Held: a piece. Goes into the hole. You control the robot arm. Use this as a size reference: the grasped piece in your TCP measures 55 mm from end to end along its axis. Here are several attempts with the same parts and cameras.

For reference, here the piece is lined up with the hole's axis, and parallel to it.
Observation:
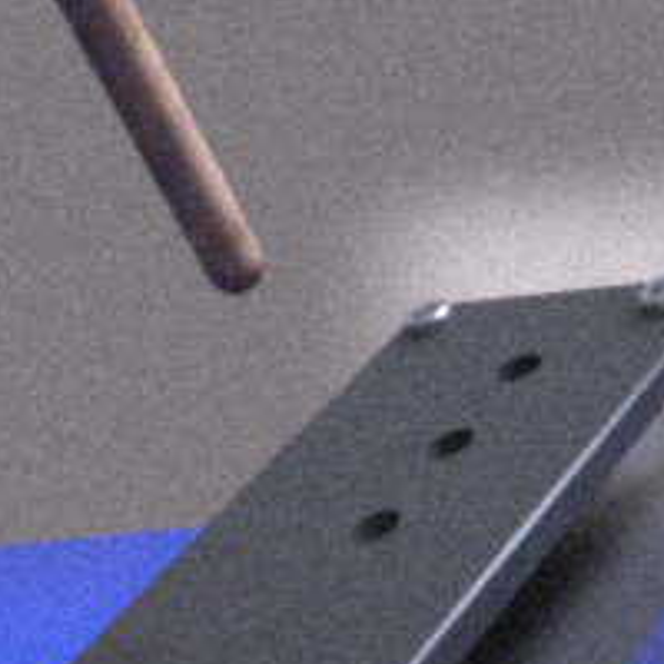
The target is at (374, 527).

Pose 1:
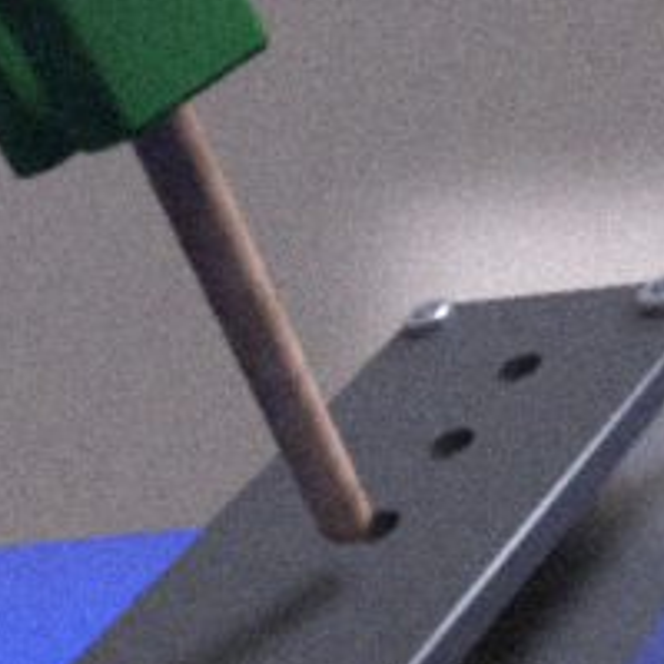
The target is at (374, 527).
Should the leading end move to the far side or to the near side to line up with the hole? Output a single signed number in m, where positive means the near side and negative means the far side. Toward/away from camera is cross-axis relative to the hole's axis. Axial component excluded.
-0.0059
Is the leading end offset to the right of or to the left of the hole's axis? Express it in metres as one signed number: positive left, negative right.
0.0025
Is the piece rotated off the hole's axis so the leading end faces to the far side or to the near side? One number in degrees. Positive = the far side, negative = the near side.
9
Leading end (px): (352, 536)
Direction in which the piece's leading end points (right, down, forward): [0.34, 0.66, 0.67]

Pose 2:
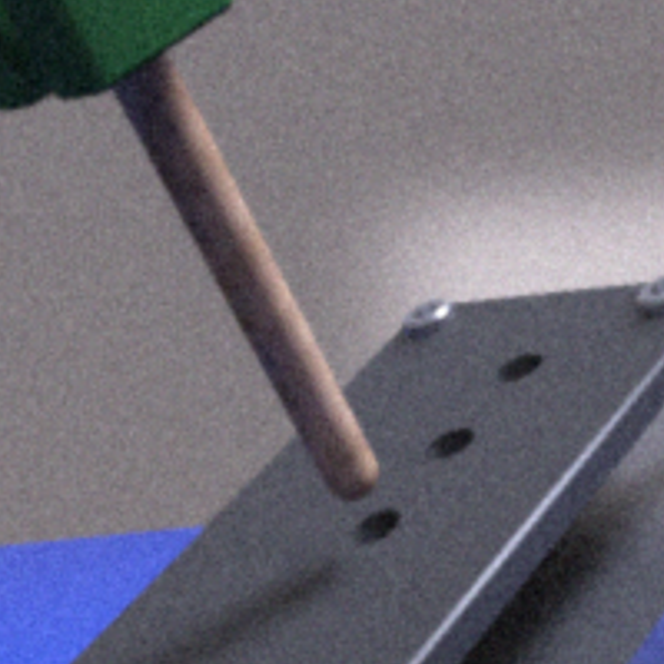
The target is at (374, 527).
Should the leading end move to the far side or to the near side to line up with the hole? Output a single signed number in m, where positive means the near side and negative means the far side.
-0.0036
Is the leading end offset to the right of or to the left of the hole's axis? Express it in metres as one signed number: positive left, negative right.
-0.0004
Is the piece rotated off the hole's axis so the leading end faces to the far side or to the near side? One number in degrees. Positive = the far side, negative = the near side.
0
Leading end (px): (362, 494)
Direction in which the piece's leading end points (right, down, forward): [0.43, 0.72, 0.55]

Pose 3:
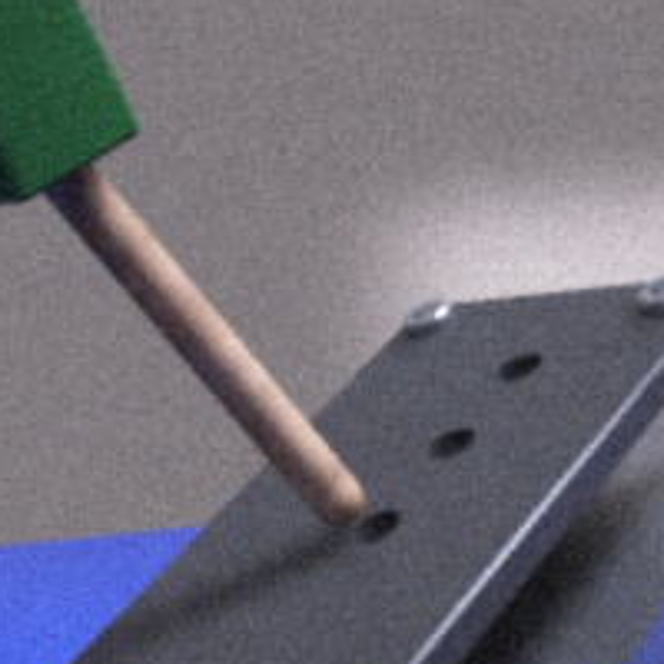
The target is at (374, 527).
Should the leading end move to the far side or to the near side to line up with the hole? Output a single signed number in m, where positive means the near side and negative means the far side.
0.0008
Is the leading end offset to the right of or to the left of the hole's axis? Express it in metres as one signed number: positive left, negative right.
0.0015
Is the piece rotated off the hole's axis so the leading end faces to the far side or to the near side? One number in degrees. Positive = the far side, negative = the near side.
-15
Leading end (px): (354, 520)
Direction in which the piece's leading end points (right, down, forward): [0.63, 0.72, 0.30]

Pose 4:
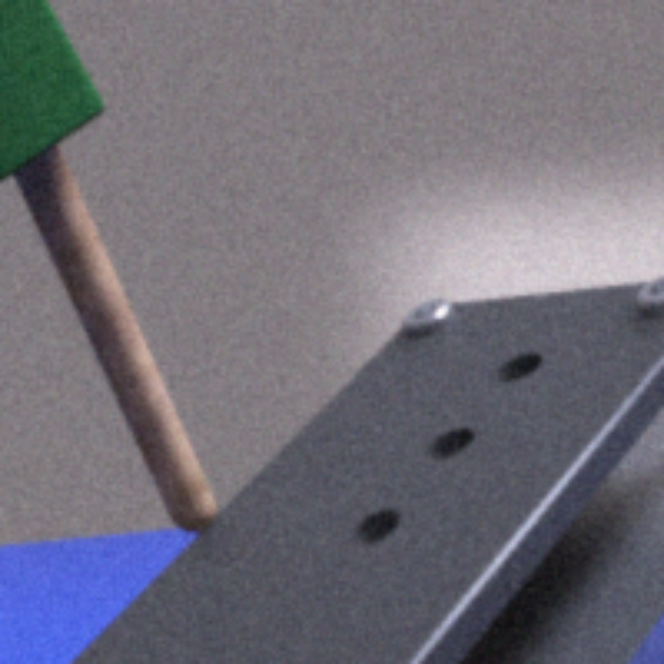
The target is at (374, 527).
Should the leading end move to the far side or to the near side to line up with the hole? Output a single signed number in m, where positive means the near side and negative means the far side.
0.0211
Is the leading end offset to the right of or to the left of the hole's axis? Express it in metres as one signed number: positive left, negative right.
0.0167
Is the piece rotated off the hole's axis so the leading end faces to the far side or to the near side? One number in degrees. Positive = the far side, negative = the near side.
-3
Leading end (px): (201, 529)
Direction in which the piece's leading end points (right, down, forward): [0.33, 0.80, 0.50]

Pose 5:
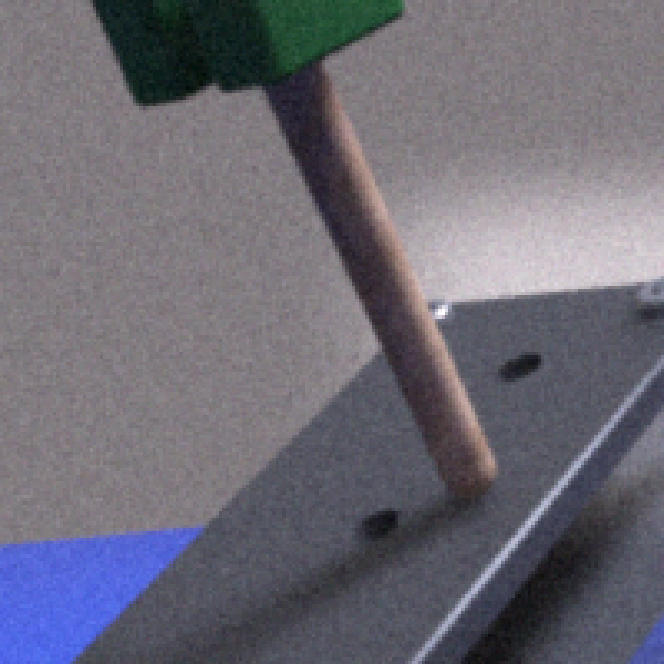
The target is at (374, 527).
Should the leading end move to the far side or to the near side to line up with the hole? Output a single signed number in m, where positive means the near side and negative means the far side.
-0.0040
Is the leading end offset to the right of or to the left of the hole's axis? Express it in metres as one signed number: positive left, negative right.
-0.0110
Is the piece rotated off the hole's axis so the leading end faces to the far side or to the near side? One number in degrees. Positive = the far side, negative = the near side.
2
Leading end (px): (478, 492)
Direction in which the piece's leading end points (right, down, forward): [0.41, 0.71, 0.57]

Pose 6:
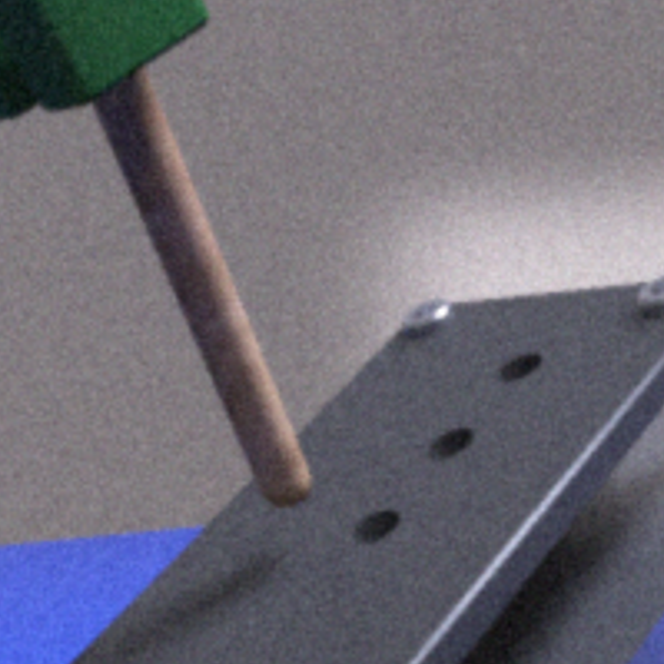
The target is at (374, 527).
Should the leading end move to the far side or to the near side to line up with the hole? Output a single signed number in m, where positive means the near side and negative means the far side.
0.0043
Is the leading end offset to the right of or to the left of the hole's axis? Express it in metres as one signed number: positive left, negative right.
0.0062
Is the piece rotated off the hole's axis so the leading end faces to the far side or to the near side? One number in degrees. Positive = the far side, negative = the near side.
2
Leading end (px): (293, 503)
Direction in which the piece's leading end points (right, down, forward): [0.33, 0.75, 0.57]

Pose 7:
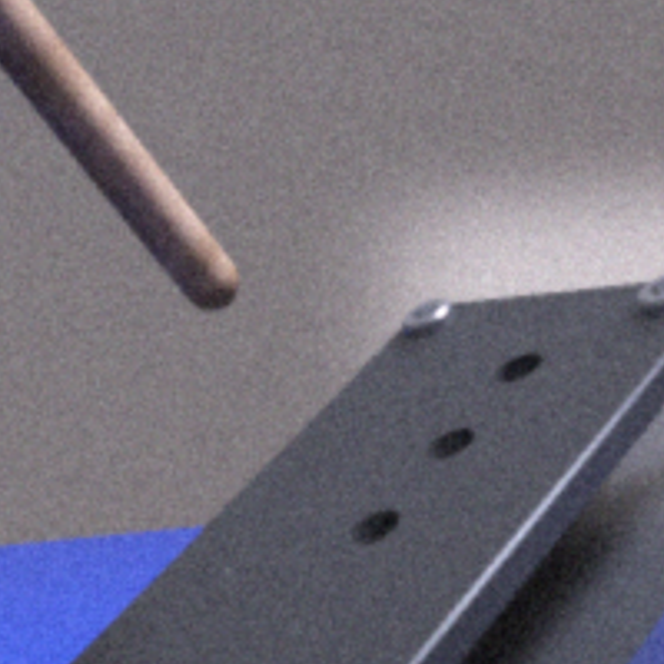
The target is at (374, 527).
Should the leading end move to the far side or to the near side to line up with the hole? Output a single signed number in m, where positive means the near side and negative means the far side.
0.0057
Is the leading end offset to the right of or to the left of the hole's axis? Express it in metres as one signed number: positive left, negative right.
0.0023
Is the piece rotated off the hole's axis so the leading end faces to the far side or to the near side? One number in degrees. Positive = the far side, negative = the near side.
0
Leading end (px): (227, 303)
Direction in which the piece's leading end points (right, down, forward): [0.57, 0.63, 0.53]
